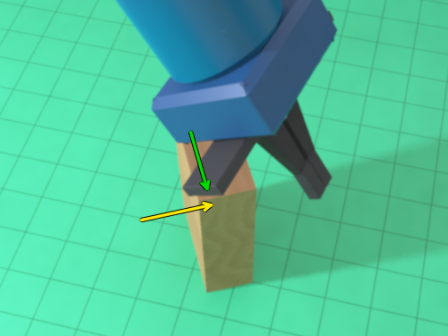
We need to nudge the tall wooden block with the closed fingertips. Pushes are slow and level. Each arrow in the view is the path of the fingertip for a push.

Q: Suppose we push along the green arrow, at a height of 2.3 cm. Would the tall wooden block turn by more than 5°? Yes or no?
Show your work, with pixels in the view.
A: The push goes from (190, 132) to (207, 189).
In the view, it goes mostly down.
The center of mass is at (215, 199). Projected to the push's height, it's at (216, 224).
The push's line passes through the center of mass.
Pushing down, through the center of mass, slides it with almost no turn.
Answer: No
